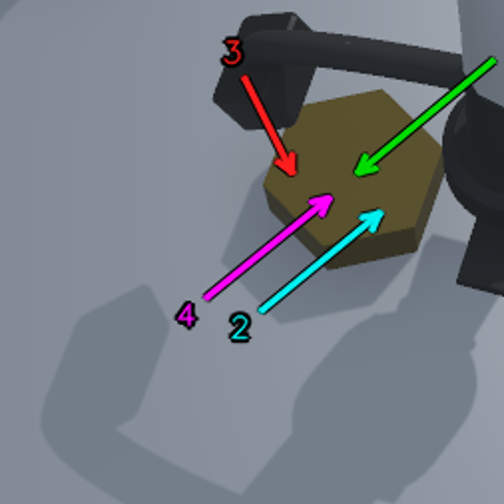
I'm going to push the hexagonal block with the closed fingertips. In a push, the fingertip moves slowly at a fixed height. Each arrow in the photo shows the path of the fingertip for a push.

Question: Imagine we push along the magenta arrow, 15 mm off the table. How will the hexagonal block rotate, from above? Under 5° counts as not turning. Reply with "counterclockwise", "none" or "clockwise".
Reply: none

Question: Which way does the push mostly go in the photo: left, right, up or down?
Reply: right

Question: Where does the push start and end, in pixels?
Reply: From [206, 297] to [329, 198]
